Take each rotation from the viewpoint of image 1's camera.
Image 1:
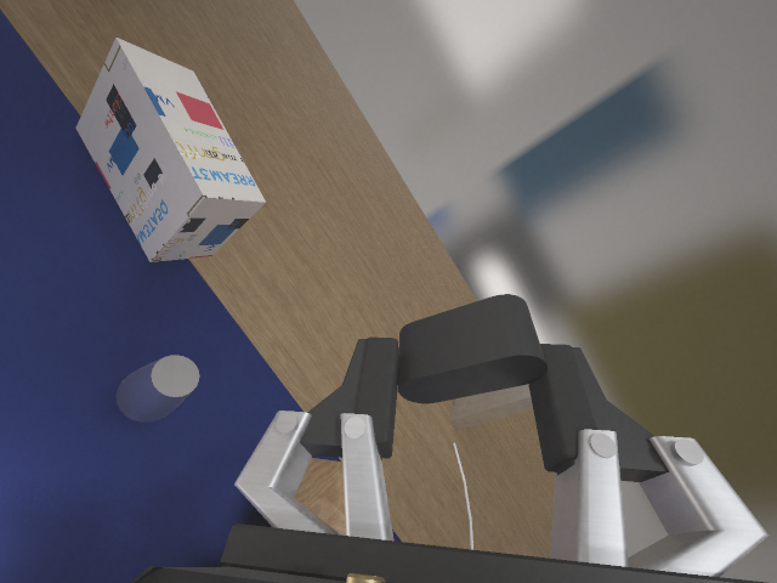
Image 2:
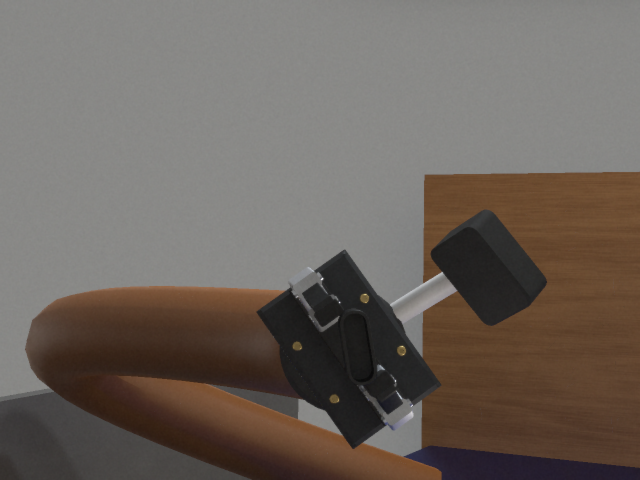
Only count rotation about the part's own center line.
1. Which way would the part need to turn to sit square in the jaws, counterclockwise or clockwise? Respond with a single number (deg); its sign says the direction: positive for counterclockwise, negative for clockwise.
-26
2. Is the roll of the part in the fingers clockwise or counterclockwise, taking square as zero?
Counterclockwise
